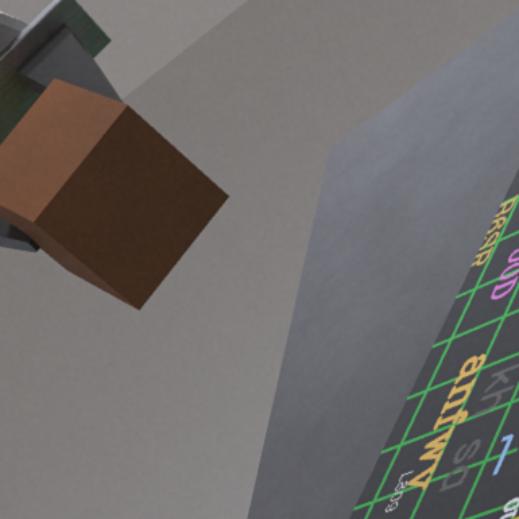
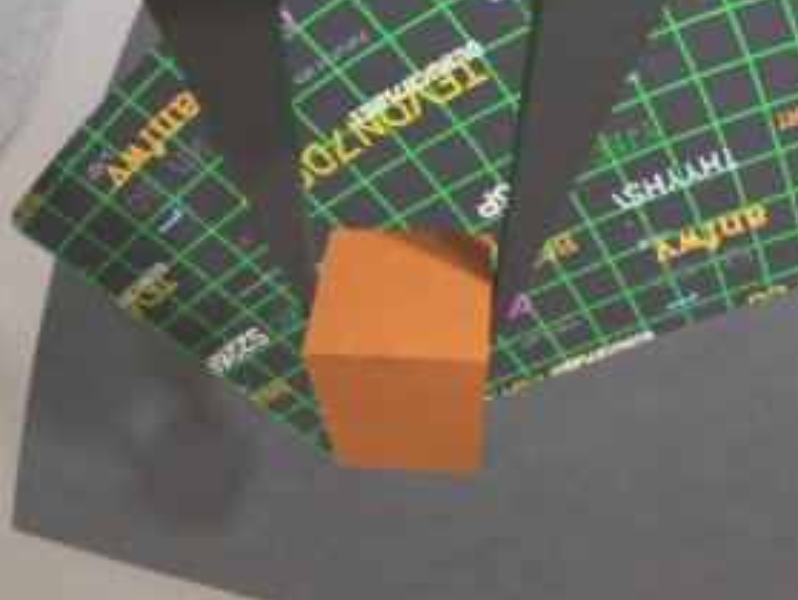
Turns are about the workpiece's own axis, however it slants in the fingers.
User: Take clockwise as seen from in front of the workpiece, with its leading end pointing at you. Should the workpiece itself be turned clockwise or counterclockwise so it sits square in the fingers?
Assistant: clockwise

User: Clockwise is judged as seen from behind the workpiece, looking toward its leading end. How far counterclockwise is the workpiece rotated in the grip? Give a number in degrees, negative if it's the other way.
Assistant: -6

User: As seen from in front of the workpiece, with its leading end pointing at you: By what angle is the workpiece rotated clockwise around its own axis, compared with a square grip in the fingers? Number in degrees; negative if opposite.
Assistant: -6

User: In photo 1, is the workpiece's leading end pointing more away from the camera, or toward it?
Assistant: toward
